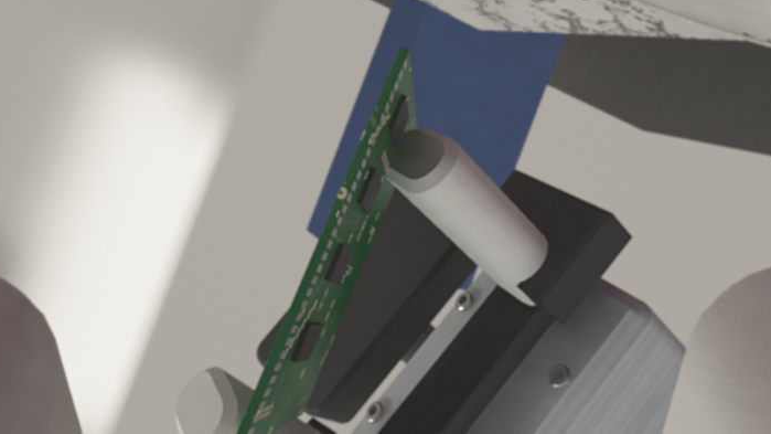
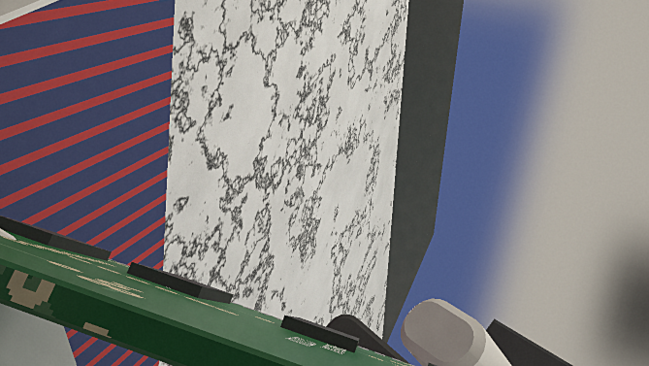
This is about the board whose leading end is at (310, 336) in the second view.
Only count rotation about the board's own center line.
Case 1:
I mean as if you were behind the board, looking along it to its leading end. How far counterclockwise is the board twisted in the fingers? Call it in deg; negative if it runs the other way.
-18
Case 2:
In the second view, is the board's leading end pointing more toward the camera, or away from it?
away
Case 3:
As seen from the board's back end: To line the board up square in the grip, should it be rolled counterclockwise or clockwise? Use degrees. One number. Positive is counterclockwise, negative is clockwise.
18
